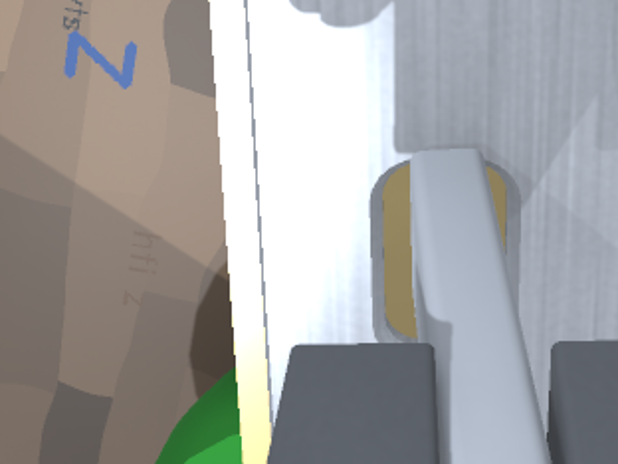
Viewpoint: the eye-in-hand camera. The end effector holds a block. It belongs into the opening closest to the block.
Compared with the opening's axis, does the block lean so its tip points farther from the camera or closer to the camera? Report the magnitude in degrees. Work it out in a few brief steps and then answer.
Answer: Tip at (447, 224)
20 mm back along its center line: (476, 409)
If it were straight, that would be at (460, 405)
The difference has a component of 4.1 px farther from the camera
At about 11.75 px/mm, that's 4.1 / 11.75 = 0.3 mm
Its back end leans asin(0.3 / 20) = 1° that way, so its tip points closer to the camera
Final answer: 1 deg closer
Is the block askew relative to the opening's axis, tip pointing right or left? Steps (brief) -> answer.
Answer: Tip at (447, 224)
20 mm back along its center line: (476, 409)
If it were straight, that would be at (460, 405)
The difference has a component of 15.5 px right
At about 14.8 px/mm, that's 15.5 / 14.8 = 1.0 mm
Its back end leans asin(1.0 / 20) = 3° that way, so its tip points left
Final answer: Left
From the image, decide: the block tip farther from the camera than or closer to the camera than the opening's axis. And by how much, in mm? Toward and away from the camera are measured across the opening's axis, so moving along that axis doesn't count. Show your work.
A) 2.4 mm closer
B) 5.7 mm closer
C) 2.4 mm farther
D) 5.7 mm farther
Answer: Tip at (447, 224), opening at (445, 265)
Gap along the axis ≈ 2.1 mm
Pushed straight in, it lands at (446, 209)
Its miss has a component of 55.9 px closer to the camera
Scale that way ≈ 9.78 px/mm
Offset = 55.9 / 9.78 = 5.7 mm
Final answer: B
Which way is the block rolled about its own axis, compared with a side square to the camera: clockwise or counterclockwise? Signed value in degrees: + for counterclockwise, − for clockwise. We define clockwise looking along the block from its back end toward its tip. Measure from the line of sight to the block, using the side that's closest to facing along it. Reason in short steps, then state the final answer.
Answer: Across its tip, its midline runs from (410, 225) to (483, 222)
Square to the camera, that would run from (411, 229) to (483, 218)
So it's rolled about 7° clockwise
Final answer: -7
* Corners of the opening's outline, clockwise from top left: (381, 169), (509, 168), (505, 355), (385, 355)
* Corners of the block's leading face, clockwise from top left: (409, 150), (484, 146), (483, 294), (412, 298)
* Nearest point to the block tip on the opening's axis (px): (446, 281)
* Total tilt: 3 deg
